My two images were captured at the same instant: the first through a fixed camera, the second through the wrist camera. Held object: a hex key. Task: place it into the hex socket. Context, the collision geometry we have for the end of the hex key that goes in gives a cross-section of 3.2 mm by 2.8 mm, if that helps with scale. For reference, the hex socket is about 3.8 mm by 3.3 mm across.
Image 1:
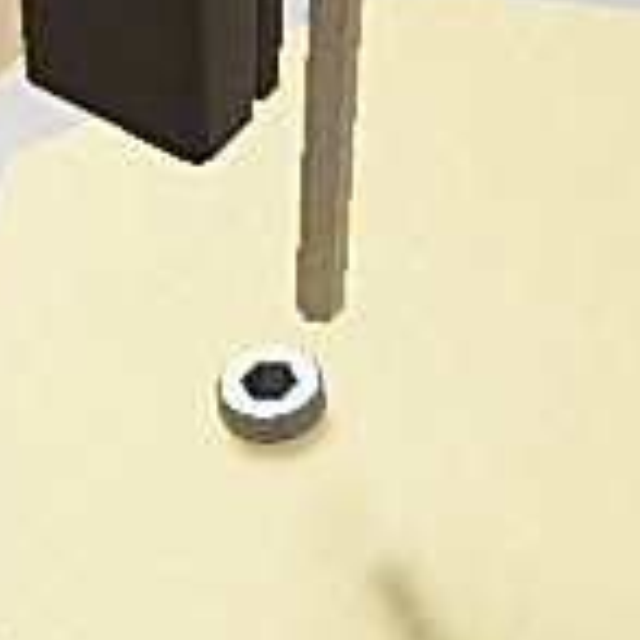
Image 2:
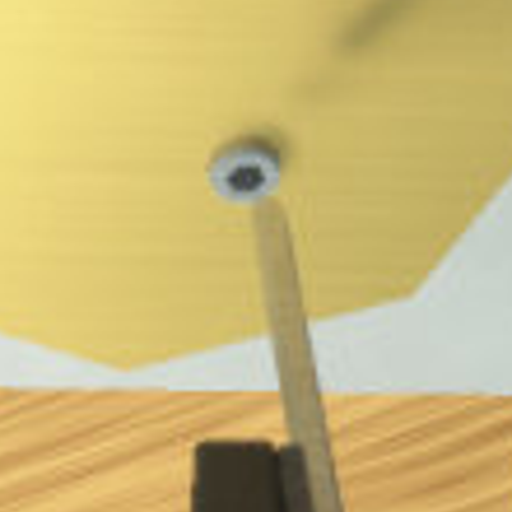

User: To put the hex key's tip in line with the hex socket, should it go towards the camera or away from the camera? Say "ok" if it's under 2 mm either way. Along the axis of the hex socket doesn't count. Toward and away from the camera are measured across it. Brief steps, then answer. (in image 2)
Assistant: Image 2: leading end at (267, 209), hex socket at (246, 179)
Image 1: leading end at (319, 308), hex socket at (269, 380)
Let g be the gap along the axis, d the offset away from image 2's camera, and s the offset to the right in image 2
s ≈ 1.4 mm
In image 2 it looks 3.0 mm out along the axis: 0.69 g + 0.72 d = 3.0
In image 1 it looks 3.8 mm across the axis (right is positive): -0.88 d - 0.47 s = 3.8
Solving: g = 9.6 mm, d = -5.1 mm
=> Away

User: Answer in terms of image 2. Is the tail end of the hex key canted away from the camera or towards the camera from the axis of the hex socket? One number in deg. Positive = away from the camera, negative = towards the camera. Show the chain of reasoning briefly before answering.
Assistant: Leading end at (267, 209)
30 mm back along its center line: (310, 449)
If it were straight, that would be at (321, 483)
The difference has a component of 32.6 px towards the camera
At about 8.46 px/mm, that's 32.6 / 8.46 = 3.9 mm
Its tail end leans asin(3.9 / 30) = 7° that way, so its leading end points away from the camera
=> -7
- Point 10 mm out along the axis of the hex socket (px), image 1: (254, 274)
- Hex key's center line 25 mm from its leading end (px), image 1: (334, 29)
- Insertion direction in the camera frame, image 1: [-0.01, 0.70, 0.71]
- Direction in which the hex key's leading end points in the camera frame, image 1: [-0.13, 0.68, 0.72]
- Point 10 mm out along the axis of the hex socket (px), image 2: (260, 253)
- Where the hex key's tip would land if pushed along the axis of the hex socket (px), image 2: (254, 139)
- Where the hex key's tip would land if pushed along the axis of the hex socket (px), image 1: (332, 411)

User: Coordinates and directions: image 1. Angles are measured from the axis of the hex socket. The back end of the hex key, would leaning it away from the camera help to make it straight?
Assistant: Yes

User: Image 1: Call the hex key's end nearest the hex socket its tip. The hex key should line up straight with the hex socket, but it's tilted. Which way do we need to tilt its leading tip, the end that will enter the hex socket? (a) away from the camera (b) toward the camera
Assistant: b
